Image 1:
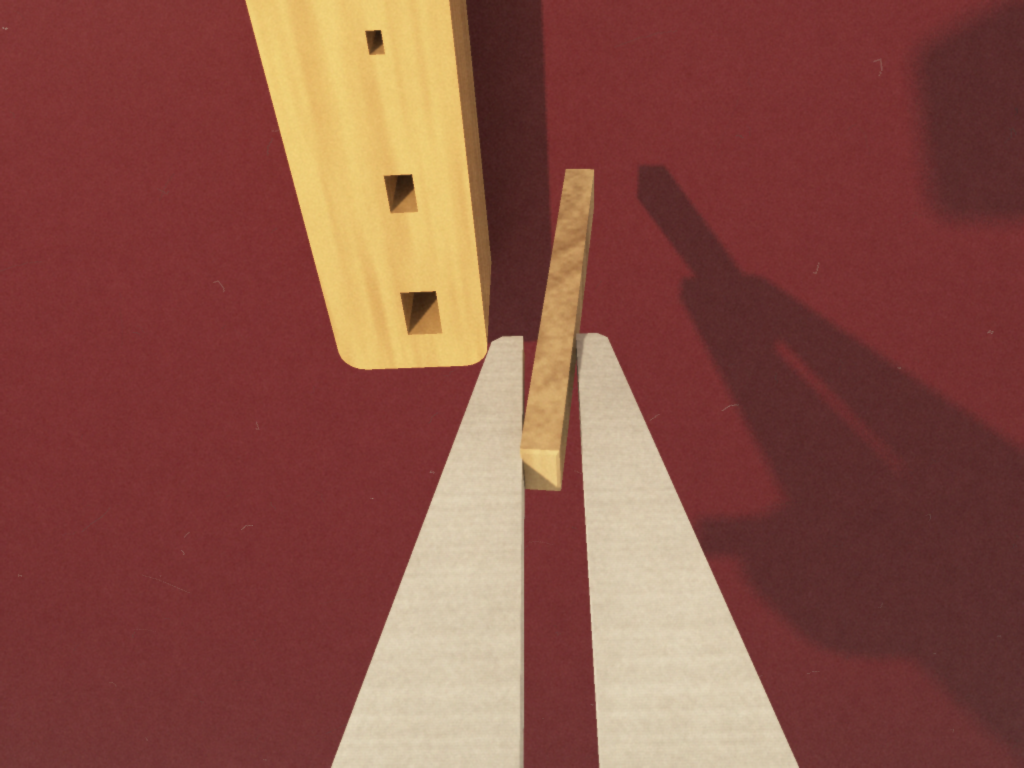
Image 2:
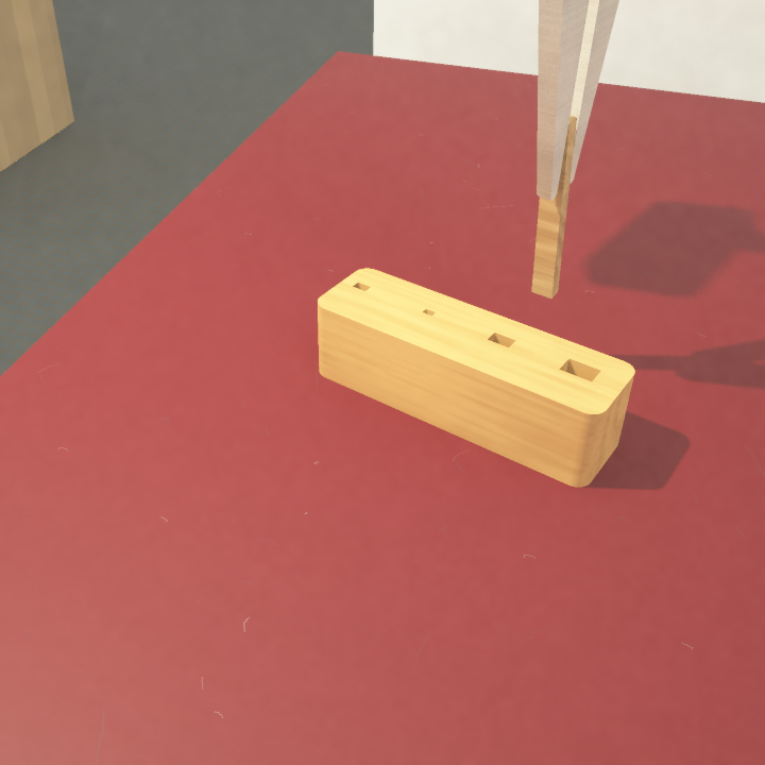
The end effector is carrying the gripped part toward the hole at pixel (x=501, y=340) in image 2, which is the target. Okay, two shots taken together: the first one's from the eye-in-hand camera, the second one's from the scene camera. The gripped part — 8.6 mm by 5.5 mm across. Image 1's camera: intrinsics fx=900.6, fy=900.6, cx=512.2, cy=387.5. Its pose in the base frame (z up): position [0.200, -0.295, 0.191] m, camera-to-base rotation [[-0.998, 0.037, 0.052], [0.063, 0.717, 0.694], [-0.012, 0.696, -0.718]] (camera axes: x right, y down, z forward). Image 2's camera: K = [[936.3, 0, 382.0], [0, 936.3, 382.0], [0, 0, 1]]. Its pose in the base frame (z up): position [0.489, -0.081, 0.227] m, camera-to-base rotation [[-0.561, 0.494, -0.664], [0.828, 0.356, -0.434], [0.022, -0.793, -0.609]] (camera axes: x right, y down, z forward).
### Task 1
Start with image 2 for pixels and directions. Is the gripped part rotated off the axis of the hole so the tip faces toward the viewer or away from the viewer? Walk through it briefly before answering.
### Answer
Tip at (544, 292)
30 mm back along its center line: (550, 227)
If it were straight, that would be at (555, 223)
The difference has a component of 4.1 px toward the viewer
At about 1.27 px/mm, that's 4.1 / 1.27 = 3.2 mm
Its back end leans asin(3.2 / 30) = 6° that way, so its tip points away from the viewer
So: Away

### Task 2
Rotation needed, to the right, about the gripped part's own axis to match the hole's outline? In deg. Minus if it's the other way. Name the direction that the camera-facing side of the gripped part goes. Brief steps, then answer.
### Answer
Across its tip, its midline runs from (535, 289) to (553, 295)
Matched to the hole, that would run from (535, 289) to (553, 295)
So it's rolled about 0°
So: 0

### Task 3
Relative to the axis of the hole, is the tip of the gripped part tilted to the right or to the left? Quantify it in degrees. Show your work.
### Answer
Tip at (544, 292)
30 mm back along its center line: (550, 227)
If it were straight, that would be at (555, 223)
The difference has a component of 3.6 px to the left
At about 2.75 px/mm, that's 3.6 / 2.75 = 1.3 mm
Its back end leans asin(1.3 / 30) = 2° that way, so its tip points to the right
So: Right, 2°

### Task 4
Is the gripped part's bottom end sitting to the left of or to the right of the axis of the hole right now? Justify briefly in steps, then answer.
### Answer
Tip at (544, 292), hole at (501, 340)
Gap along the axis ≈ 1.8 mm
Pushed straight in, it lands at (544, 296)
Its miss has a component of 36.1 px to the right
Scale that way ≈ 2.68 px/mm
Offset = 36.1 / 2.68 = 13.5 mm
So: Right

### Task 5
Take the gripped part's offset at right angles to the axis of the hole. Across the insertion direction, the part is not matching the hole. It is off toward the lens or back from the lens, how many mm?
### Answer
Back from the lens, 33.5 mm.

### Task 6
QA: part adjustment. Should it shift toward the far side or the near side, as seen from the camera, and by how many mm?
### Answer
Near side, 33.5 mm

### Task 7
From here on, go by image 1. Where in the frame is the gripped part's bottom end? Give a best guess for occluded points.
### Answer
(580, 187)

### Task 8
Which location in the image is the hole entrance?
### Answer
(401, 194)

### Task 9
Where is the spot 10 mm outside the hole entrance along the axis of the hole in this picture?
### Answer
(395, 222)

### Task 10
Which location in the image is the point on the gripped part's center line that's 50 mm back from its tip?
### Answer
(556, 357)

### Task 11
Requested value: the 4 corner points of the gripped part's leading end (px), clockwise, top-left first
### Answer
(568, 169), (591, 170), (591, 203), (569, 203)

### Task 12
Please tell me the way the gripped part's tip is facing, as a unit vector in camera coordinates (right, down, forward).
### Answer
[0.13, -0.70, 0.71]

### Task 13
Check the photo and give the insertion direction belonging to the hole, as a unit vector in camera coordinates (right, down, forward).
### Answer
[0.01, -0.70, 0.72]

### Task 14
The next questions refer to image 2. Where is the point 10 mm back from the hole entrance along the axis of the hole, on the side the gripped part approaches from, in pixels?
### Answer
(504, 317)

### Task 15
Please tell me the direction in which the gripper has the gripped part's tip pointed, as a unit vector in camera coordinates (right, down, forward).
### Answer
[0.04, 0.73, 0.68]

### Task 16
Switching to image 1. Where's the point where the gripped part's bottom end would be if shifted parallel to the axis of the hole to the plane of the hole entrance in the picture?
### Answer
(579, 182)
